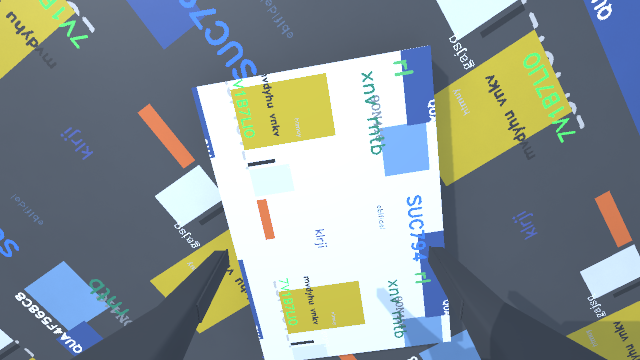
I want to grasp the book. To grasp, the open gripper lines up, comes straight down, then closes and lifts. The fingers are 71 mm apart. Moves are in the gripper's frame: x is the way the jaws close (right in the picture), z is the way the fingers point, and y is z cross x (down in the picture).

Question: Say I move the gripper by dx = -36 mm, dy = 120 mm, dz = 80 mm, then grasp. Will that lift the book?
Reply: No.

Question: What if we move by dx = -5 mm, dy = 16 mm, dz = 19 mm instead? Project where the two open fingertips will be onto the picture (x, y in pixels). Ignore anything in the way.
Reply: [233, 268] and [401, 265]

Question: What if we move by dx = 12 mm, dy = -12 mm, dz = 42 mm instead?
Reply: [276, 187] and [430, 184]

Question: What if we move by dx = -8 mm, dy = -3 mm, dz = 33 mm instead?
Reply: [229, 213] and [389, 210]

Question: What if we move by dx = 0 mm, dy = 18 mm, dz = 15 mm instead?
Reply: [243, 275] and [414, 273]
